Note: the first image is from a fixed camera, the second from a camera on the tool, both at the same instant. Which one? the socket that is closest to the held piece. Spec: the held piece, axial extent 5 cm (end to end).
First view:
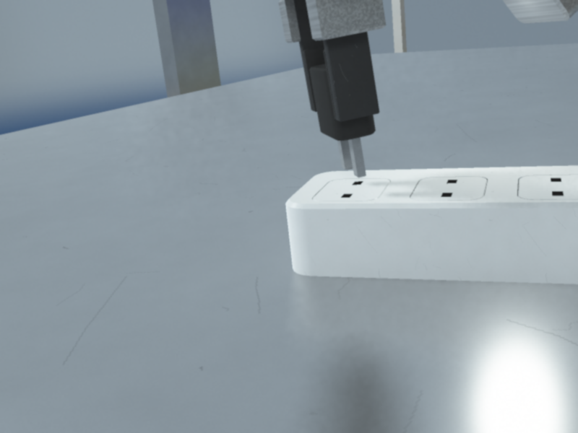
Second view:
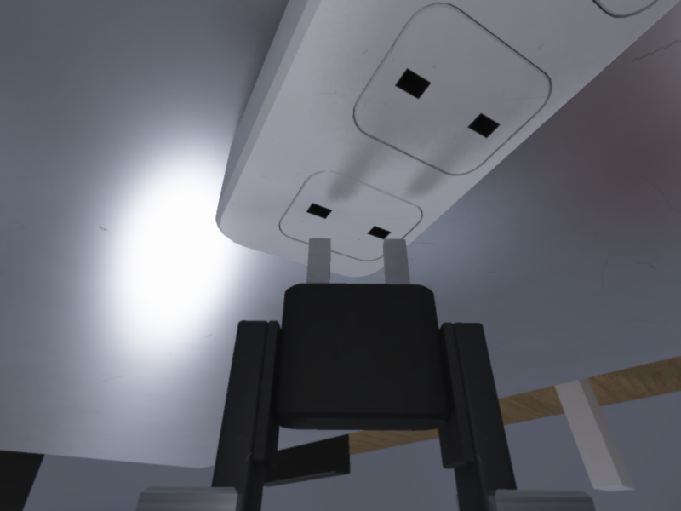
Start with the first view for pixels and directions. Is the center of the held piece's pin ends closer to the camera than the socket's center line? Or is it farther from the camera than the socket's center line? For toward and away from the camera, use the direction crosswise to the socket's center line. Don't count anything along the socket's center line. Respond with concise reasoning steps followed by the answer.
The first view: tip at (353, 172), socket at (352, 189)
The second view: tip at (357, 241), socket at (350, 222)
Let g be the gap along the axis, d the offset away from the first view's camera, and s the offset to the right in the first view
s ≈ 1.3 mm
In the first view it looks 7.9 mm out along the axis: 0.97 g + 0.26 d = 7.9
In the second view it looks 1.6 mm across the axis (right is positive): -0.95 d + 0.33 s = 1.6
Solving: g = 8.5 mm, d = -1.2 mm
Final answer: closer
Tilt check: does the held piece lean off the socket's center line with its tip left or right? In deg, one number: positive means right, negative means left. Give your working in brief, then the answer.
Tip at (353, 172)
20 mm back along its center line: (346, 130)
If it were straight, that would be at (350, 130)
The difference has a component of 3.7 px left
At about 2.18 px/mm, that's 3.7 / 2.18 = 1.7 mm
Its rear end leans asin(1.7 / 20) = 5° that way, so its tip points right
Final answer: 5
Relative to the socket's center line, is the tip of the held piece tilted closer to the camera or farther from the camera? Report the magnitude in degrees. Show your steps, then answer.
If it were straight, the held piece would be seen about 76° from end-on
It's seen about 78° from end-on
Its rear end leans 78 - 76 = 2° farther from the camera, so its tip points closer to the camera
Final answer: closer, 2 degrees
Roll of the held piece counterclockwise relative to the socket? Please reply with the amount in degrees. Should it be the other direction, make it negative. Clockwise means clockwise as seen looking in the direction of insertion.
29
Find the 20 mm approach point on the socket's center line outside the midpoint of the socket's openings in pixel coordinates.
(349, 147)
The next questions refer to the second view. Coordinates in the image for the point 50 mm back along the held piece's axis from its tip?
(360, 422)
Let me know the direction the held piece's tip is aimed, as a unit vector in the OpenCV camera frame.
[0.01, -0.84, 0.54]
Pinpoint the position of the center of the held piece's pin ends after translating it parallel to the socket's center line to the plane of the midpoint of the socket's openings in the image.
(355, 220)
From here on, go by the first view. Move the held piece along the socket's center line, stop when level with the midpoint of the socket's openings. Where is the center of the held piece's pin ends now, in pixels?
(355, 189)
